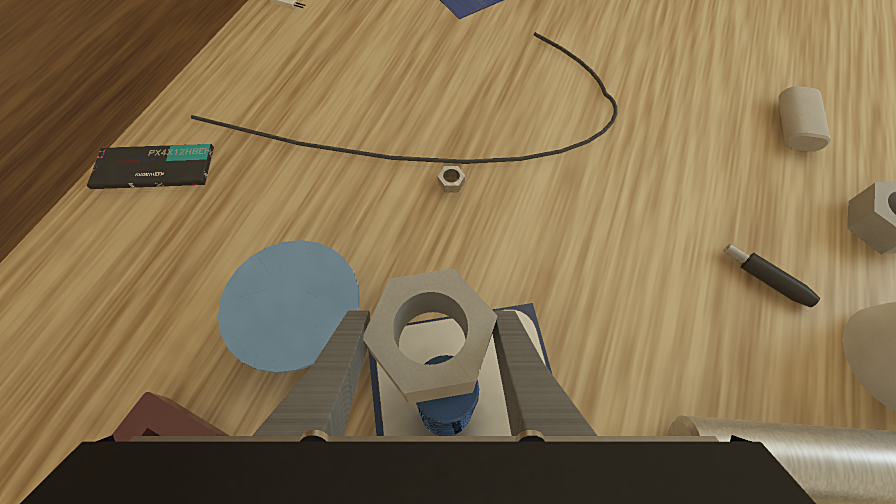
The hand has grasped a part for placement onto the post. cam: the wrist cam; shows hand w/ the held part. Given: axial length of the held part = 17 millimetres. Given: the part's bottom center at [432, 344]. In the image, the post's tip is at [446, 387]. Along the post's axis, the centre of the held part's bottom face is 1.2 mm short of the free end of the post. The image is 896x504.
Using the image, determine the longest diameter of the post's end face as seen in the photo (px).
64

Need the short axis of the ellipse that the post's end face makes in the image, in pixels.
62

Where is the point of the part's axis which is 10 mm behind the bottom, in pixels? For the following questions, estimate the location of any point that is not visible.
[431, 334]

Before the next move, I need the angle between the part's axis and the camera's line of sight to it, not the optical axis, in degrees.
16

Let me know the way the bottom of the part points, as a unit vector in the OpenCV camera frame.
[0.01, 0.46, 0.89]

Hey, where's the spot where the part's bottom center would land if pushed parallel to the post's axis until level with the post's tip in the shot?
[432, 345]

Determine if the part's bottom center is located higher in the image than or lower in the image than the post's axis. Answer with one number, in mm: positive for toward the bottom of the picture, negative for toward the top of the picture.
-12.5

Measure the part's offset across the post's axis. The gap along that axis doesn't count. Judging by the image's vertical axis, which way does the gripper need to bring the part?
Down

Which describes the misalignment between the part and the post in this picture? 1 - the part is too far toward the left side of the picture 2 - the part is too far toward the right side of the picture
1

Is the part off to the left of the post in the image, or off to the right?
It's off to the left.

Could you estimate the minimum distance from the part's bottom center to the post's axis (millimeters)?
13.2
